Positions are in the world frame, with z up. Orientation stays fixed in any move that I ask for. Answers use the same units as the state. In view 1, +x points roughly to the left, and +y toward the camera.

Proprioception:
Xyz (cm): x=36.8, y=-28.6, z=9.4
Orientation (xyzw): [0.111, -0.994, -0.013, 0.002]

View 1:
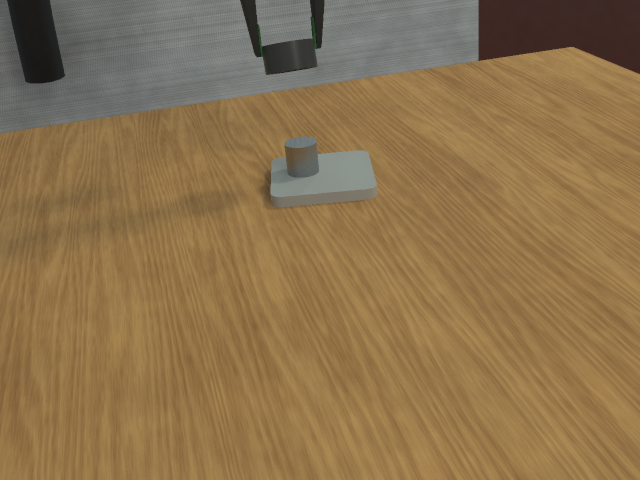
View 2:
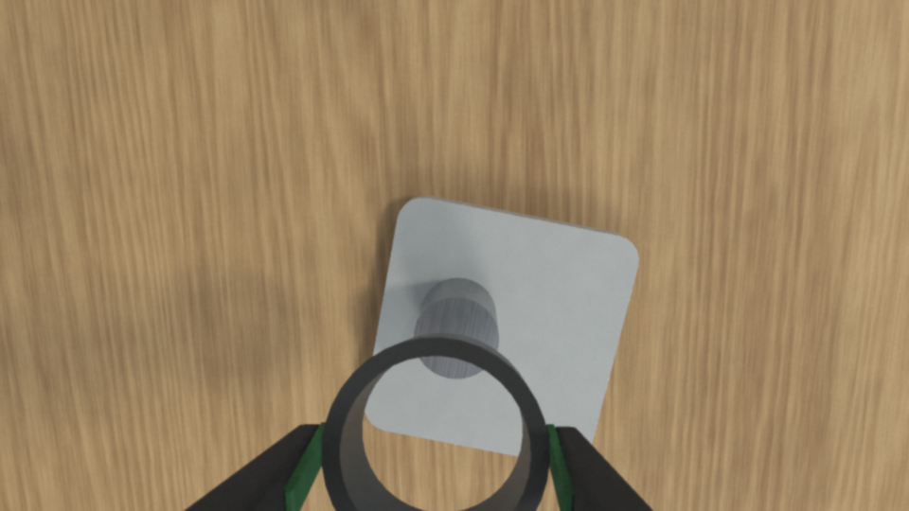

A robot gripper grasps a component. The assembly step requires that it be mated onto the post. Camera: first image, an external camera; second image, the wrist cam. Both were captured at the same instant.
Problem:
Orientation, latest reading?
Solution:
[0.111, -0.994, -0.013, 0.002]
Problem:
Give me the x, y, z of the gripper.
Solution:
x=36.8, y=-28.6, z=9.4
